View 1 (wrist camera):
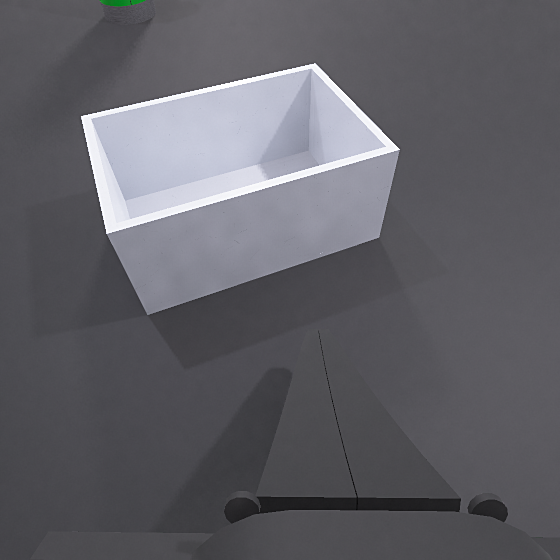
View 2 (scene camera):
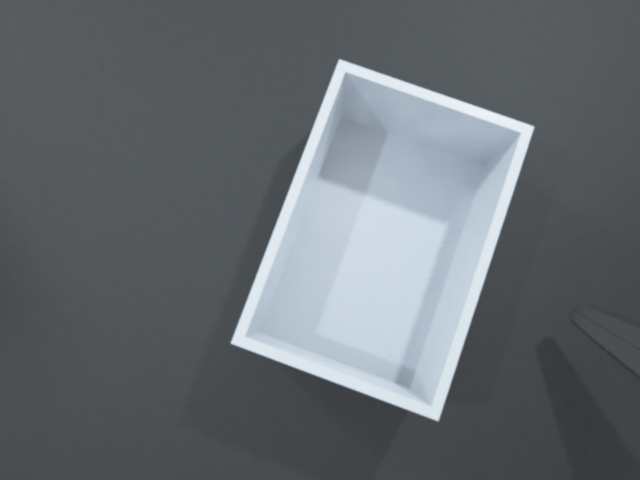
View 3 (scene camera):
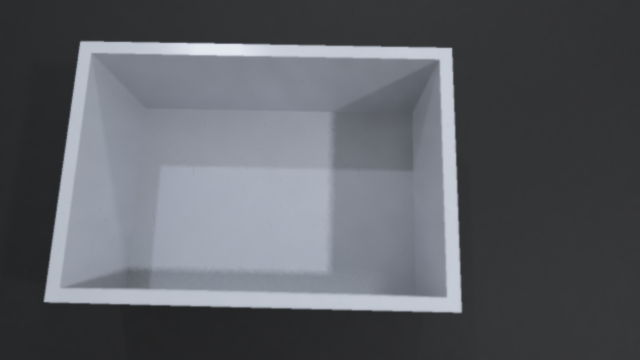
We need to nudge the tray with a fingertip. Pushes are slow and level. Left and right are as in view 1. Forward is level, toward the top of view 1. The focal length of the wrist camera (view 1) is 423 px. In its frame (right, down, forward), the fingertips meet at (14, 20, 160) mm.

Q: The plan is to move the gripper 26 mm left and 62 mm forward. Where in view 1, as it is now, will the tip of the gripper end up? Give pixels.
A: (255, 219)

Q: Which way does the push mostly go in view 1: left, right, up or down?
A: up

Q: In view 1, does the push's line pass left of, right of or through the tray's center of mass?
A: Through it

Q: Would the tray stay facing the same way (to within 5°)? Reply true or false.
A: true
